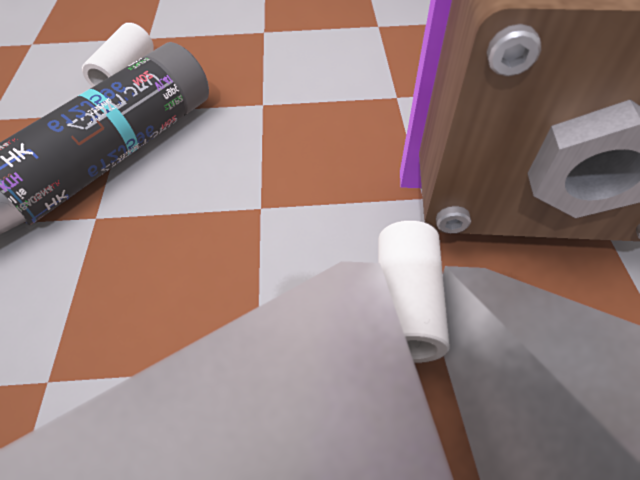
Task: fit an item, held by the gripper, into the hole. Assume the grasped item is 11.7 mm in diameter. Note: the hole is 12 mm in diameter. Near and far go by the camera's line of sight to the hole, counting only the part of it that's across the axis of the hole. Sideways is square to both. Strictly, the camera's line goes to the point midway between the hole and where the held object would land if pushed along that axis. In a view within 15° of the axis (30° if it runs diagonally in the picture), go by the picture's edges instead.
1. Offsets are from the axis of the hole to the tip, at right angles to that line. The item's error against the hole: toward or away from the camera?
Away
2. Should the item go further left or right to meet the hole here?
right
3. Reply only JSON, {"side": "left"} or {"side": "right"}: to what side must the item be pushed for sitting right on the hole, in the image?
{"side": "right"}
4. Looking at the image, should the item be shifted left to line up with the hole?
No
